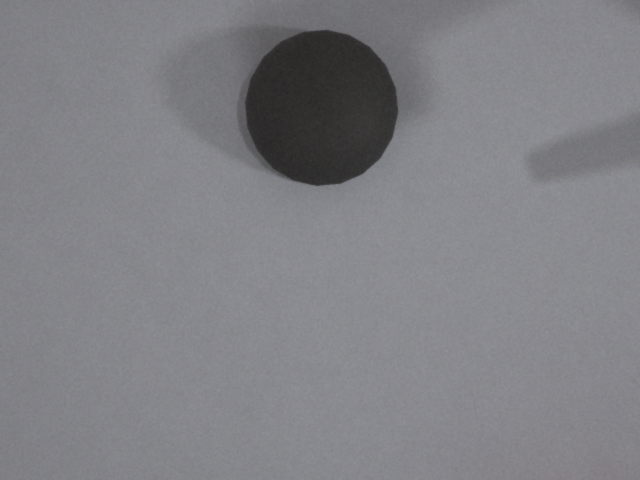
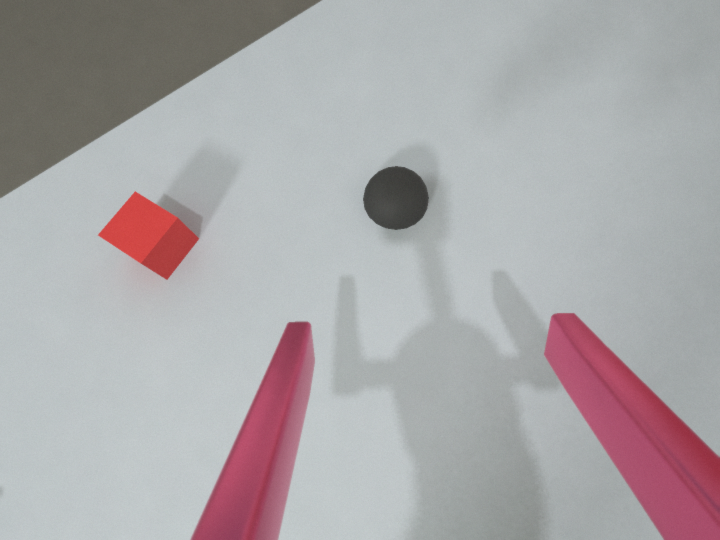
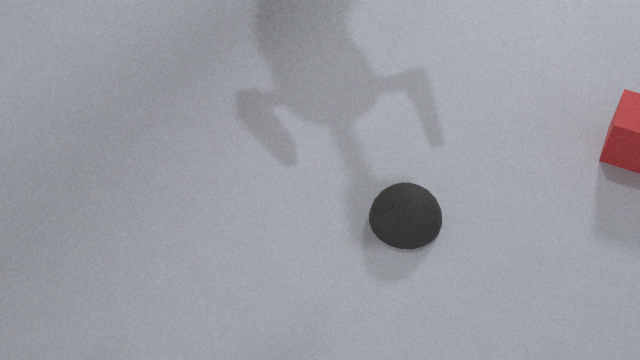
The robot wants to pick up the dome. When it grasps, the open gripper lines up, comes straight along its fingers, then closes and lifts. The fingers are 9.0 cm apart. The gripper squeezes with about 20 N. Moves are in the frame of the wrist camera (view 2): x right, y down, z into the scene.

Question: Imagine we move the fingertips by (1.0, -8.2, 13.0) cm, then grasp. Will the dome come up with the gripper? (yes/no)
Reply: no

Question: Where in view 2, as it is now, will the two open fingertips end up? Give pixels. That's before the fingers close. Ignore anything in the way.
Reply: (347, 191) and (479, 186)

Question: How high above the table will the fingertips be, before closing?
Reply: 2.6 cm
